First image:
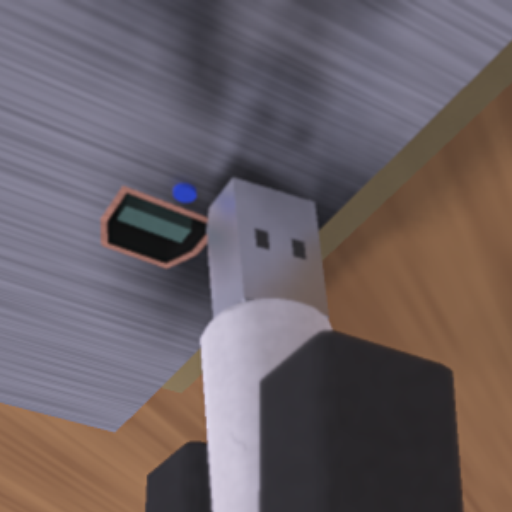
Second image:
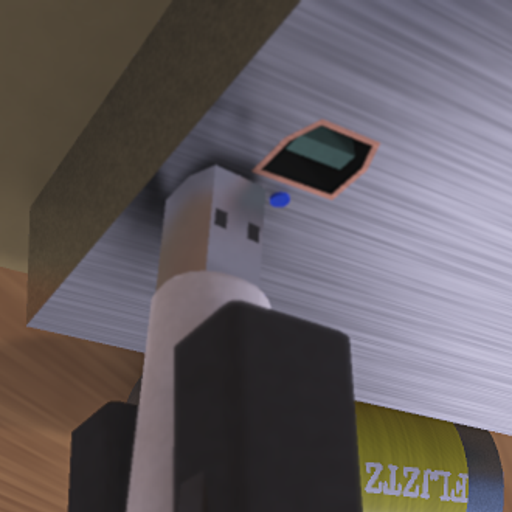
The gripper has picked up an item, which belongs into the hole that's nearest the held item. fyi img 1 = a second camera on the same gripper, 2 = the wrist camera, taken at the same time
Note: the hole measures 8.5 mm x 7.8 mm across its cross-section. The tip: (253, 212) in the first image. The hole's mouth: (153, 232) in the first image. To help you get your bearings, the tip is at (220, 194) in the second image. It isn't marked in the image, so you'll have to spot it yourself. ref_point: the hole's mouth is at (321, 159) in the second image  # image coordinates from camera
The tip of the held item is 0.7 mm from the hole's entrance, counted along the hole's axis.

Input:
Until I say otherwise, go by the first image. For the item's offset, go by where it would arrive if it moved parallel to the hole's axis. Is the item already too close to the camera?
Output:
Yes

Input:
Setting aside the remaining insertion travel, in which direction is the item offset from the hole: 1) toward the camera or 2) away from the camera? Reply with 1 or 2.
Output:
1

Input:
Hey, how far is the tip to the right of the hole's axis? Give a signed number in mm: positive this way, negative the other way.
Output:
8.8

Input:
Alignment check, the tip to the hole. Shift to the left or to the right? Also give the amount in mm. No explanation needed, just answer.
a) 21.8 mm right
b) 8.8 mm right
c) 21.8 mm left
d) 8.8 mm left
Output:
d

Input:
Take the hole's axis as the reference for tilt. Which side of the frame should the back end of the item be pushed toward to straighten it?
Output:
Left

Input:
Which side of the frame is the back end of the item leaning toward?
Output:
Right
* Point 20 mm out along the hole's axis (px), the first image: (135, 428)
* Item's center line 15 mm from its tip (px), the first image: (268, 363)
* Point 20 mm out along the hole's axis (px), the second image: (340, 352)
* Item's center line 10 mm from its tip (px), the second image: (212, 283)
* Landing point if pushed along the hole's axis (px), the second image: (220, 188)
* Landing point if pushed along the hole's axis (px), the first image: (254, 205)

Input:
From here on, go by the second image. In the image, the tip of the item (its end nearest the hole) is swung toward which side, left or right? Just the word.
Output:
right

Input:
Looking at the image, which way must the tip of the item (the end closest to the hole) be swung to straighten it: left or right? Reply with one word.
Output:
left

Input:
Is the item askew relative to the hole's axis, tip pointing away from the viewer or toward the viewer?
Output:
Away
